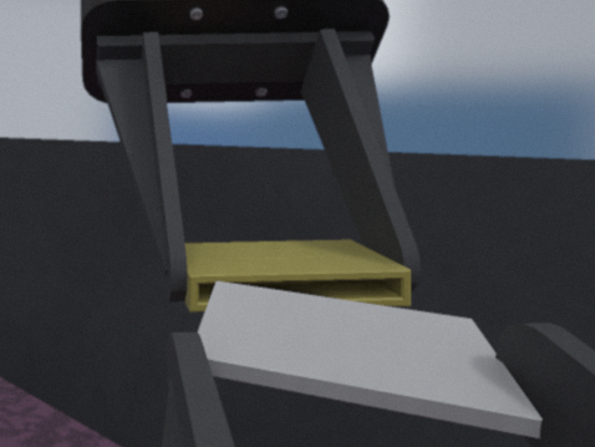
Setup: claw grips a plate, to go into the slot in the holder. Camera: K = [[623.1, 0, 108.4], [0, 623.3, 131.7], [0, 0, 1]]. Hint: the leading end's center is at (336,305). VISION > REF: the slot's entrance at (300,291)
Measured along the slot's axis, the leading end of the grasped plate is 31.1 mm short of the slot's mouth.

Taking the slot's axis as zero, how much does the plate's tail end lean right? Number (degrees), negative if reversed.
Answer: -18

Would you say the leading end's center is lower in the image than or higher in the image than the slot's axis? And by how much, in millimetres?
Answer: 5.6 mm higher

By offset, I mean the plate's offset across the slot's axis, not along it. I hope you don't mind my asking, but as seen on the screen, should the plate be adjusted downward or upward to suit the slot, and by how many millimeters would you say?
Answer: Downward, 5.6 mm

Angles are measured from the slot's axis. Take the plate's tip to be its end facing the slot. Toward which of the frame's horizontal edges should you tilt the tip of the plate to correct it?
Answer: Toward the bottom edge

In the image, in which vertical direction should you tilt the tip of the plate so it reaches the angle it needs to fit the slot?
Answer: Down

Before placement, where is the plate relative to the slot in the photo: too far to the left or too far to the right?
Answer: It's too far to the left.

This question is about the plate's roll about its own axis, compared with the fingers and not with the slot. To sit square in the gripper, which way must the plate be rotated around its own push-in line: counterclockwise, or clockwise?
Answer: It must be rotated counterclockwise, by 4 degrees.

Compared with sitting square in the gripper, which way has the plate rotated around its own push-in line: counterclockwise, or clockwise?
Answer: It has rotated clockwise, by 4 degrees.

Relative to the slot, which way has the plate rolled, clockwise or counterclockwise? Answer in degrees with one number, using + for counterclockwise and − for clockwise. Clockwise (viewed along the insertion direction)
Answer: -5

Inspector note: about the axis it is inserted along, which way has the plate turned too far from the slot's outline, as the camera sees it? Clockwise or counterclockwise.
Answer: clockwise

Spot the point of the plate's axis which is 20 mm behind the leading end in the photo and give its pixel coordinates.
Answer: (342,340)

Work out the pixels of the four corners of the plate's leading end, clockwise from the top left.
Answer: (216,280), (471,318), (469,333), (215,293)

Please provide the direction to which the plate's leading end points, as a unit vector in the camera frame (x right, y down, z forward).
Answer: [0.28, -0.10, 0.95]

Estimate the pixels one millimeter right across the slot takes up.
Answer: 3.4

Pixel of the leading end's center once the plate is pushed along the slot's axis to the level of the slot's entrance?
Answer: (294,272)

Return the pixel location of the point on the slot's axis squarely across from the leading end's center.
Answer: (344,328)

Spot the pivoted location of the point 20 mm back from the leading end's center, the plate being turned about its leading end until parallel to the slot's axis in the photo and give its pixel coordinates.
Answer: (373,335)
